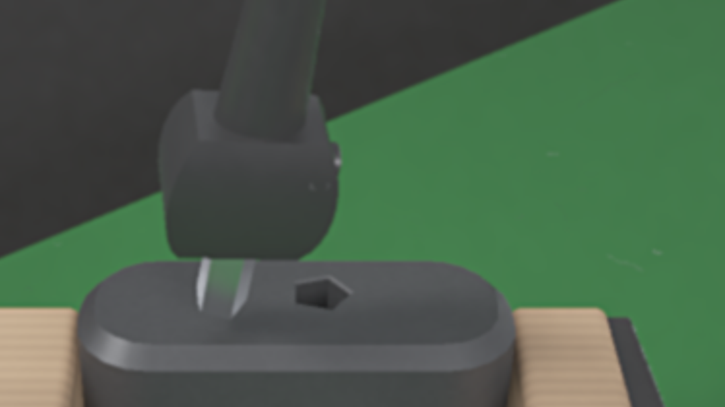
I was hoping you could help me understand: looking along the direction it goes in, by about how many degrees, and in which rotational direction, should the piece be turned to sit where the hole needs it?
8.1° clockwise
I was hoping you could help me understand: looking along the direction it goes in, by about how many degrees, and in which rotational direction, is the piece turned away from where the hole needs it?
8.1° counterclockwise
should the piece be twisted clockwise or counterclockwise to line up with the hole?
clockwise
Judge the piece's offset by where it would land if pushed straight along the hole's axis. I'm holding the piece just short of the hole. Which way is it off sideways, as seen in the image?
Left.
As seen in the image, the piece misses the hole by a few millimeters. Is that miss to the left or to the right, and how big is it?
To the left, 9.0 mm
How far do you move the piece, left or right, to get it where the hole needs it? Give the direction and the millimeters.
9.0 mm right
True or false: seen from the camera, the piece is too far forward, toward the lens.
True
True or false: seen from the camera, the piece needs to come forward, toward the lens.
False
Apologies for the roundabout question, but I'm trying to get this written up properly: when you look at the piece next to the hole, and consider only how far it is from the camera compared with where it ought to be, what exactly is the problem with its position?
It's too close to the camera
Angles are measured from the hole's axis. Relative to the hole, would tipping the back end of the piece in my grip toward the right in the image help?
No
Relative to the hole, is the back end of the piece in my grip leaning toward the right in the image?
Yes
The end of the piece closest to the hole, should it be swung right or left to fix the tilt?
It should be swung right.
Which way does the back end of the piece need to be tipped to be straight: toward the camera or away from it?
The back end needs to be tipped away from the camera.
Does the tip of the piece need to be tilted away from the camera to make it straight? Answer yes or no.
no
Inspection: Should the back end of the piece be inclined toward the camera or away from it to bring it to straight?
The back end should be inclined 14.2° away from the camera.
